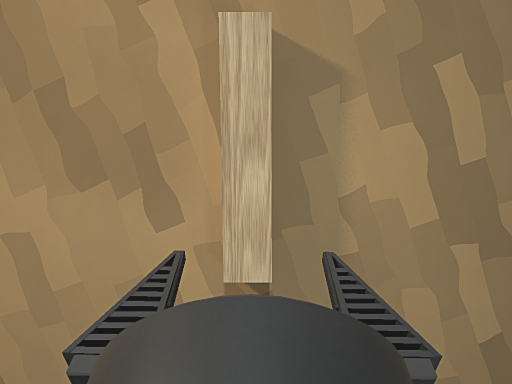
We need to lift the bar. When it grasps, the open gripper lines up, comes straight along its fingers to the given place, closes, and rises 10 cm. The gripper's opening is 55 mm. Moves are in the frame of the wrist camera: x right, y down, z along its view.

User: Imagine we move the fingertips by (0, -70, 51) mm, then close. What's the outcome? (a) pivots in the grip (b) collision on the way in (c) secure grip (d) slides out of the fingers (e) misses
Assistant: c

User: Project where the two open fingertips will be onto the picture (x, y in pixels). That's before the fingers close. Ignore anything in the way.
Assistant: (204, 110) and (304, 110)

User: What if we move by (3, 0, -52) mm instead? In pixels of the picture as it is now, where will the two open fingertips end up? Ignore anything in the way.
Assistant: (156, 293) and (377, 295)

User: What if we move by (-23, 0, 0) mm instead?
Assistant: (127, 254) and (264, 256)

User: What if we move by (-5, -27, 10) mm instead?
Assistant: (178, 188) and (306, 189)
